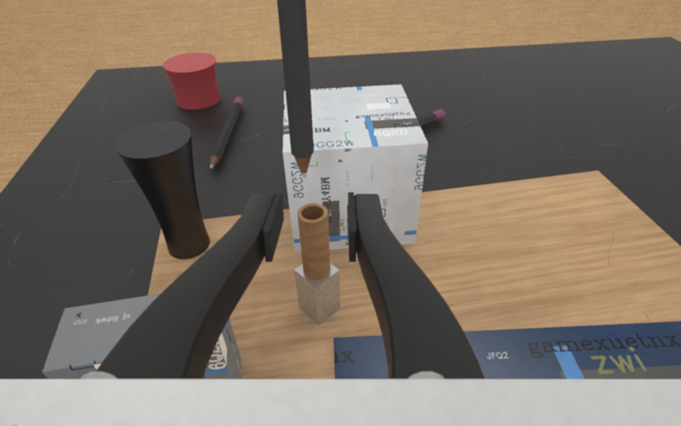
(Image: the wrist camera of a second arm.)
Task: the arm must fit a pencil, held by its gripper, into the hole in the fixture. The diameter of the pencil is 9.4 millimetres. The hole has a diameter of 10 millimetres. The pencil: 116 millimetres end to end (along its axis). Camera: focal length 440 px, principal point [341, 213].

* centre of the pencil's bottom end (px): [304, 177]
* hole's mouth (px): [312, 212]
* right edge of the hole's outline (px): [323, 211]
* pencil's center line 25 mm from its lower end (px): [300, 124]
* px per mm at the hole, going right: 2.2
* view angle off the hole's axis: 50°
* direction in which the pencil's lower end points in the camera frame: [0.01, 0.77, 0.64]

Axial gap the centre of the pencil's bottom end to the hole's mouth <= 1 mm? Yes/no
no
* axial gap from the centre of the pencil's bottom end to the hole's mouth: 19.0 mm
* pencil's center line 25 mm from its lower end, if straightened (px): [300, 125]
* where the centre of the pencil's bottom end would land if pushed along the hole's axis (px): [307, 211]

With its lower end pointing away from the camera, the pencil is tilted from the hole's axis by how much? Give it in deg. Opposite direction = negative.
-1
